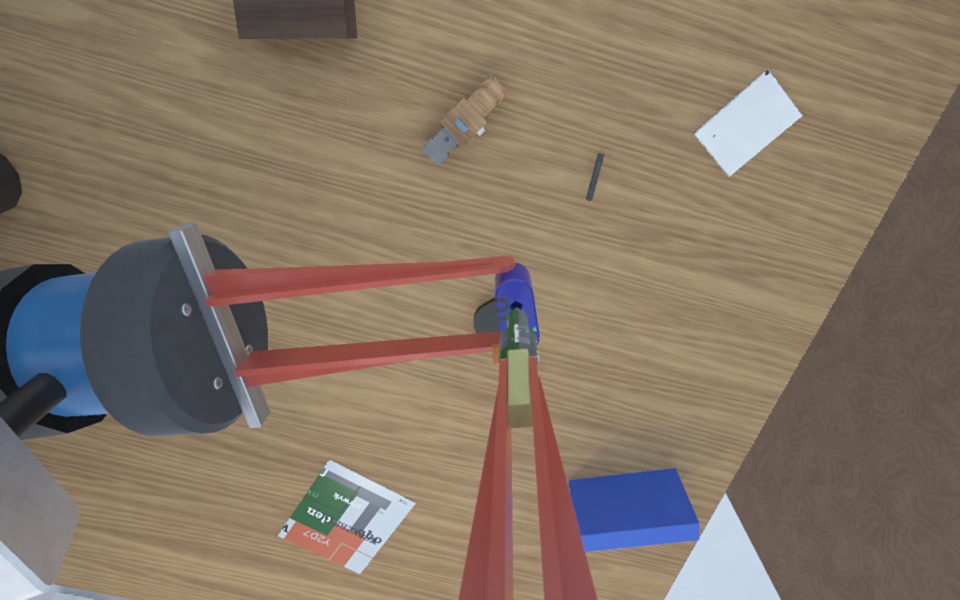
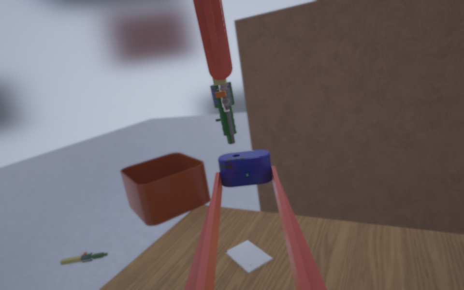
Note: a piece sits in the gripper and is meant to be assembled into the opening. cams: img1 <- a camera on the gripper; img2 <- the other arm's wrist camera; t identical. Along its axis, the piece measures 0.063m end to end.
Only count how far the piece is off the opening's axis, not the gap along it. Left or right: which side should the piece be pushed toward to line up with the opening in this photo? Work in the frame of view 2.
right
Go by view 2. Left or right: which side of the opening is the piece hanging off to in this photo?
left
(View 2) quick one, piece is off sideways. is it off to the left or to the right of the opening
to the left
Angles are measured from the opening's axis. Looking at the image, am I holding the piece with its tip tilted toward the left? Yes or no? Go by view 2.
No
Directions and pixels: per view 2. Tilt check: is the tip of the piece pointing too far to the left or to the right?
right
